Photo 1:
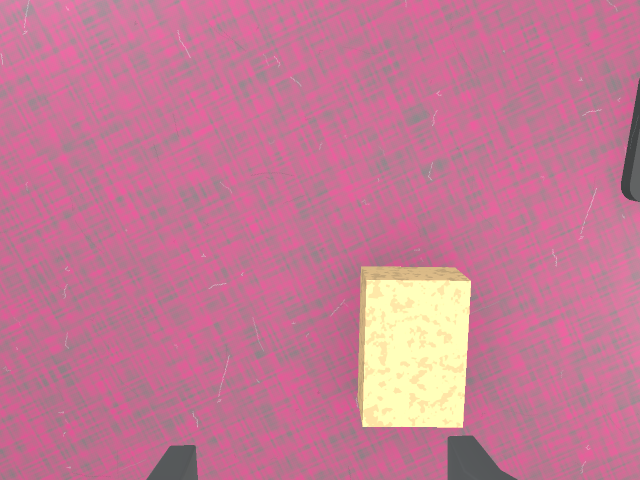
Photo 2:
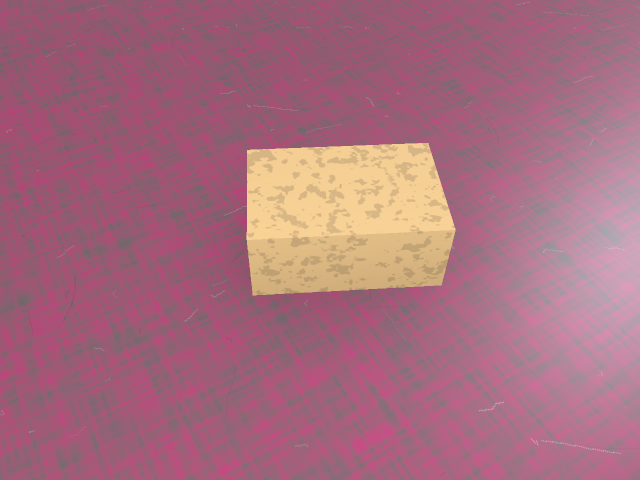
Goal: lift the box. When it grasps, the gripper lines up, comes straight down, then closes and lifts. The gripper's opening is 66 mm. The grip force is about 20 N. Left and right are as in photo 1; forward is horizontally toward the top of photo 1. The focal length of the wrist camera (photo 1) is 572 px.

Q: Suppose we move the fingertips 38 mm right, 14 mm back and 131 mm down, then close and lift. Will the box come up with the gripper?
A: Yes.
